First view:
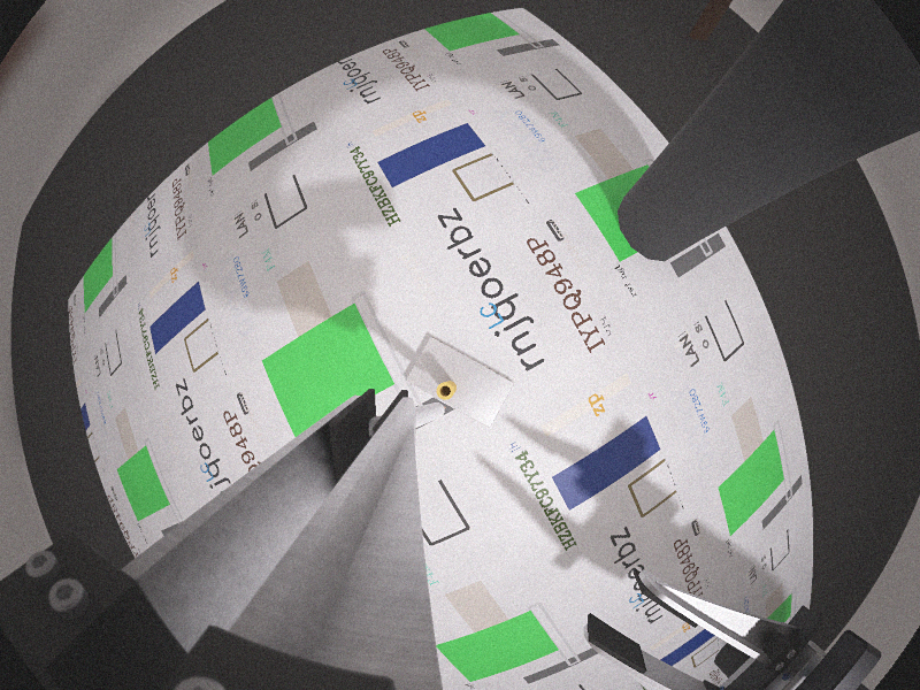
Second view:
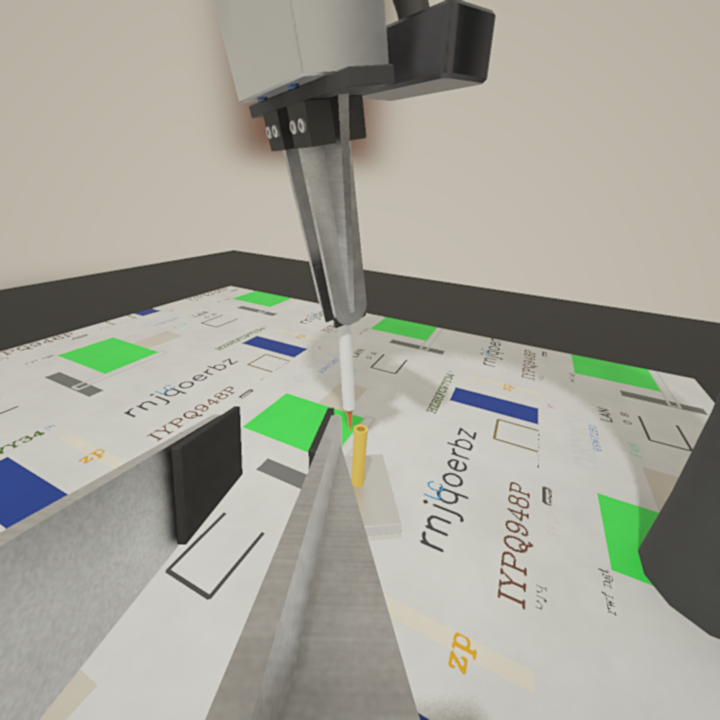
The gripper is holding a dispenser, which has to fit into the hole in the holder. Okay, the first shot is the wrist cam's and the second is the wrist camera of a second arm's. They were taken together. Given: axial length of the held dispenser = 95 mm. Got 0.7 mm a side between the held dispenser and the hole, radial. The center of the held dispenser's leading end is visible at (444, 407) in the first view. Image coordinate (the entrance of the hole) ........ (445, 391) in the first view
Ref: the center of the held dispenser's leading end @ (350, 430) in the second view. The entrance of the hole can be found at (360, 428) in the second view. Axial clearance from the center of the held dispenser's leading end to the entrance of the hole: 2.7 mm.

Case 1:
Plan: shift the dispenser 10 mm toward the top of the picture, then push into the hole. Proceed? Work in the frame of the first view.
Not yet. Tilt the dispenser's tail end 9.7° to the right, pivoting on its tip. Then make that move, and guide it straight in.
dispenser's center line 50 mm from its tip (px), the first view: (419, 416)
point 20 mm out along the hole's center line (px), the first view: (442, 392)
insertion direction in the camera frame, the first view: [0.02, 0.09, 1.00]
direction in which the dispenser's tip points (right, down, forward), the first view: [0.19, 0.10, 0.98]
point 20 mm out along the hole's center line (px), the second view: (362, 406)
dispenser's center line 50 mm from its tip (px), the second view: (346, 366)
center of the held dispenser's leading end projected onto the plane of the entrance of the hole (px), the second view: (350, 433)
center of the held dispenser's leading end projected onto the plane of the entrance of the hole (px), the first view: (445, 407)
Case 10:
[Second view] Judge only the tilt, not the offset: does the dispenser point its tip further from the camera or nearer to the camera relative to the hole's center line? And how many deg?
nearer, 8.1°
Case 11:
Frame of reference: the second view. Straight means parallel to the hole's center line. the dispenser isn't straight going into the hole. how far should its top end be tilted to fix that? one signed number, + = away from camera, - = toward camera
-8.1°
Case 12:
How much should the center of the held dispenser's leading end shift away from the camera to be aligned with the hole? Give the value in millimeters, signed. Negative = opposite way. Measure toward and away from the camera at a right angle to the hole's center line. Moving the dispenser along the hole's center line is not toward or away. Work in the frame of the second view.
6
